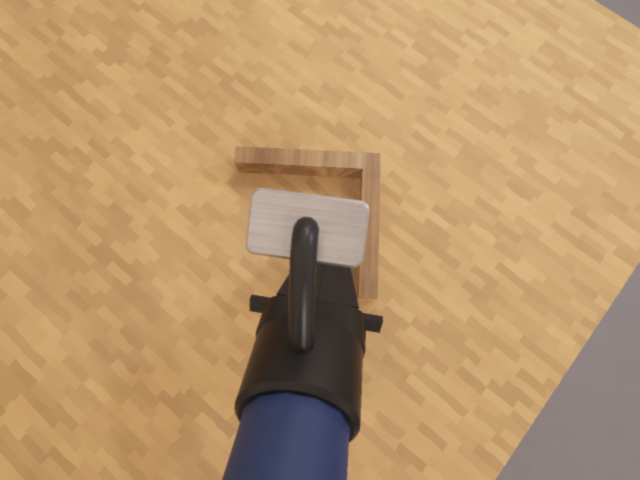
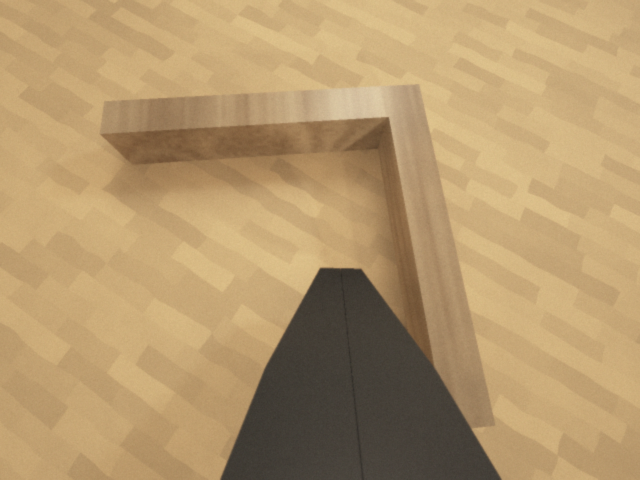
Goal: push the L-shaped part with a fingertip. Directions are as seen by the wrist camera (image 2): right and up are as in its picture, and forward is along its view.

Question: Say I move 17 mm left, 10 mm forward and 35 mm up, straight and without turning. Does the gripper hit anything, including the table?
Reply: No.

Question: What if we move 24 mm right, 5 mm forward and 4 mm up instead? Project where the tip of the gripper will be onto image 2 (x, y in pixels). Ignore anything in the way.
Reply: (399, 271)
